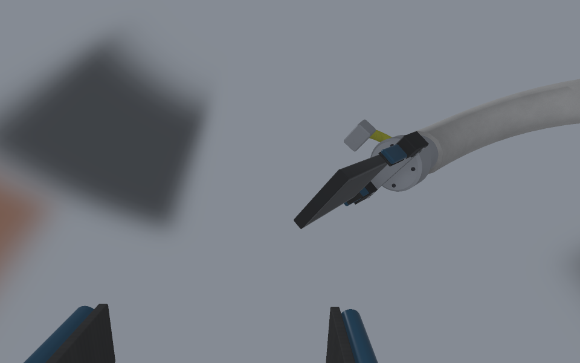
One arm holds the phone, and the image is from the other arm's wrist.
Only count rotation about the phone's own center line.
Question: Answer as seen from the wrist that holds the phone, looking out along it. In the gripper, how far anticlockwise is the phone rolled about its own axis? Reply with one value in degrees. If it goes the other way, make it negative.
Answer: -2
